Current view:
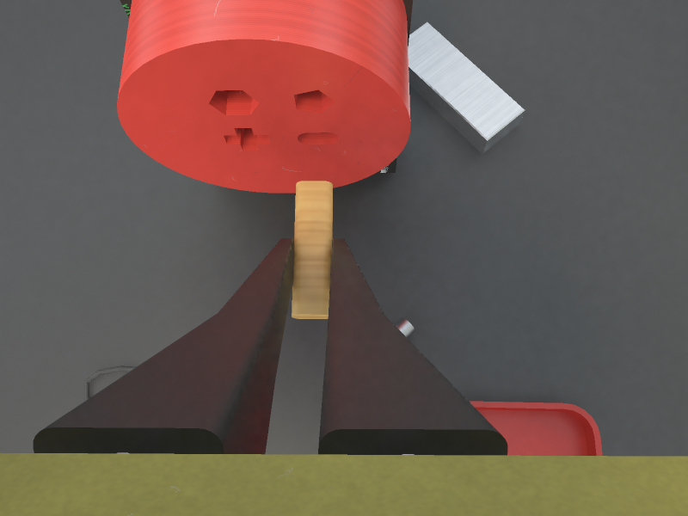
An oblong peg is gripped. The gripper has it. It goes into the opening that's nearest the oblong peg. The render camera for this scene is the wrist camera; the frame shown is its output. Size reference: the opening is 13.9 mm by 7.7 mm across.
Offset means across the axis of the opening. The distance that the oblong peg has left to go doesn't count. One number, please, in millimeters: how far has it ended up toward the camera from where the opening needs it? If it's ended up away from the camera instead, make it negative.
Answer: -4 mm

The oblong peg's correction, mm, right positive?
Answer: 1 mm

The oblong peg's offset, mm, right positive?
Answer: -1 mm
